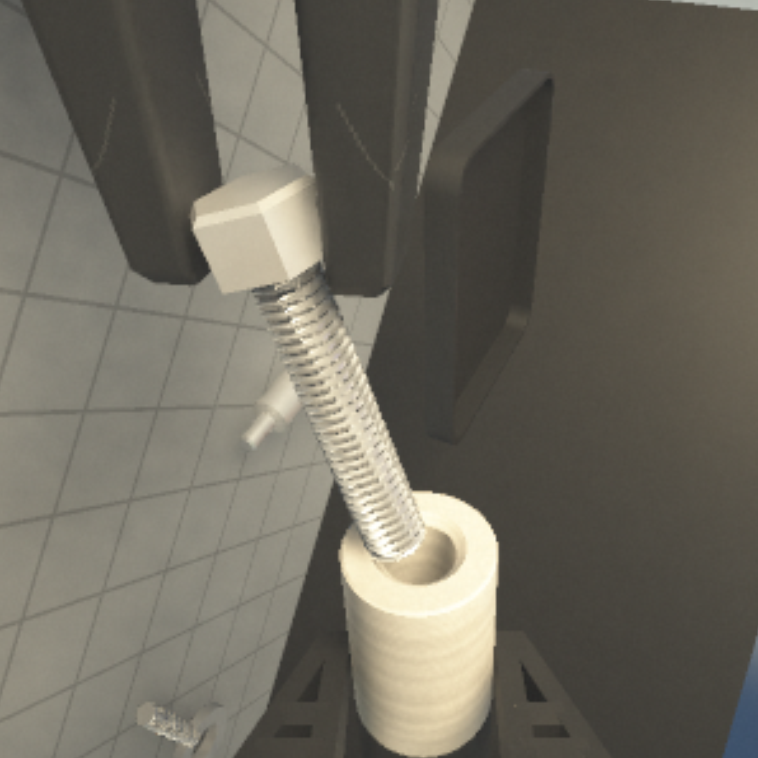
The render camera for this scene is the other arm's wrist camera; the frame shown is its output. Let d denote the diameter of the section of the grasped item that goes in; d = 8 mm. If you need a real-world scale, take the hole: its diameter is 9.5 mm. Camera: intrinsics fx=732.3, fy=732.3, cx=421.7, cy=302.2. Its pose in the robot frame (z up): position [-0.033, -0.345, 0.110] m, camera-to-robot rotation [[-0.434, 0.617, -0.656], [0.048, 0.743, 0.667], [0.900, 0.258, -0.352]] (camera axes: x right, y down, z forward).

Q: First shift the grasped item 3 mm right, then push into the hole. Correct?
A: No. Tilt the grasped item's tail end 15° right and 3° towards the camera, pivoting on its leading end. Then make that move, and push it straight in.

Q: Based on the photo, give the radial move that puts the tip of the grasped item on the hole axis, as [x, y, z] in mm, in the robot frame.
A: [-1.0, 0.0, 2.6]

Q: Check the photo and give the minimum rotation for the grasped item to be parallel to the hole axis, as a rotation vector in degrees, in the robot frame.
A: [-15, 3, -4]

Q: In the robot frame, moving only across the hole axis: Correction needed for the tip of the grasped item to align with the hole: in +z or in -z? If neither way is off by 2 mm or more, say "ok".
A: +z

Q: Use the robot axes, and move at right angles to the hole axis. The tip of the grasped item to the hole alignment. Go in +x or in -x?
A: -x
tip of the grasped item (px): (396, 539)
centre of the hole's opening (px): (418, 546)
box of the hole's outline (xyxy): [381, 518, 456, 577]
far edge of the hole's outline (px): (417, 518)
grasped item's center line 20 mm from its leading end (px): (343, 412)
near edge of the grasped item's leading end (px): (396, 562)
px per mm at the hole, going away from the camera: 6.2
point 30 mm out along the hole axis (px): (412, 345)
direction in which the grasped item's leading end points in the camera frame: [0.29, 0.85, 0.43]
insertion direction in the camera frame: [0.02, 0.87, 0.49]
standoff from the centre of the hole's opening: 1 mm
